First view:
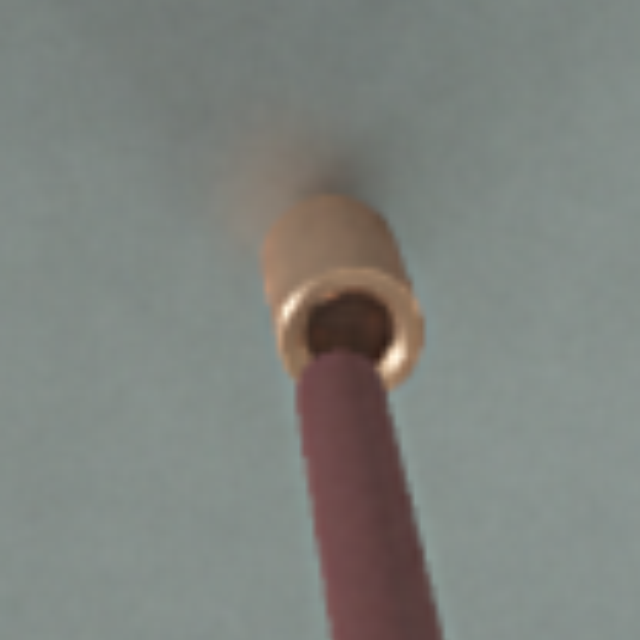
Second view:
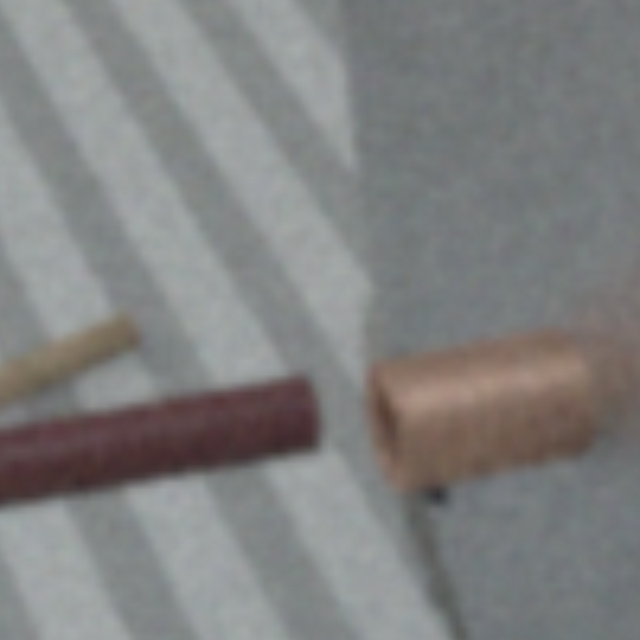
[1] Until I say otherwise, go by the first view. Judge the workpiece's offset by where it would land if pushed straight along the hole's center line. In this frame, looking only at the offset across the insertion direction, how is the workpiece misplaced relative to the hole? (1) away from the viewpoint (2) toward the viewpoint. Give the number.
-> 1

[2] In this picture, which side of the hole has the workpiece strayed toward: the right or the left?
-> It has strayed toward the left.

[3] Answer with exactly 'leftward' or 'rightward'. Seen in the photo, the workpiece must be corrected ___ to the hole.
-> rightward
